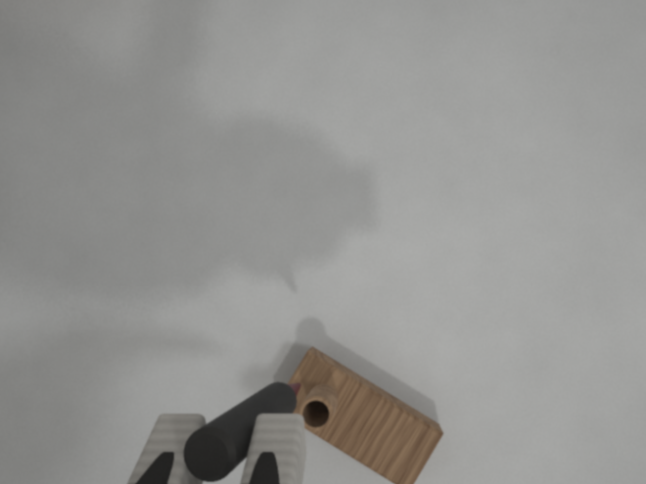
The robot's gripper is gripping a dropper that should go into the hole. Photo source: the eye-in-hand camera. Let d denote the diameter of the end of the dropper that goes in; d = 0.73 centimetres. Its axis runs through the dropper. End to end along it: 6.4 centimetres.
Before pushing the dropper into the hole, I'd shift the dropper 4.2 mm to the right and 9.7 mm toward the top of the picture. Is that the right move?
No. That move goes the wrong way. Swing the dropper's back end 5 degrees to the right, pivoting on its tip. Move the dropper 4.2 mm to the right and 9.7 mm toward the bottom of the picture. Then slide it straight in.
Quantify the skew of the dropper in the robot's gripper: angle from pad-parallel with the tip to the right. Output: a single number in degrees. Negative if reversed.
6
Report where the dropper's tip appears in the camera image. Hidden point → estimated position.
[298, 385]
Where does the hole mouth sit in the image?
[315, 414]
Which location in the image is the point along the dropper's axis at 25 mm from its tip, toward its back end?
[273, 404]
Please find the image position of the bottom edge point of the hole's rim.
[315, 427]
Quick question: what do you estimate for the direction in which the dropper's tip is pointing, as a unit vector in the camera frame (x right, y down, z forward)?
[0.10, 0.04, 0.99]
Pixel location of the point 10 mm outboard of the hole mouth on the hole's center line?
[311, 421]
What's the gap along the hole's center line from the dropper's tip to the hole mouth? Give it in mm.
Hard to tell from nearly end-on: probably 0 to 17 mm. A side view would settle it.
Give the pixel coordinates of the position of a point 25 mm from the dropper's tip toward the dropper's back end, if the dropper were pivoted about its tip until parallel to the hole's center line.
[283, 403]
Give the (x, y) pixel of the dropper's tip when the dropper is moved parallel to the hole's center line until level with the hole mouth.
[302, 381]
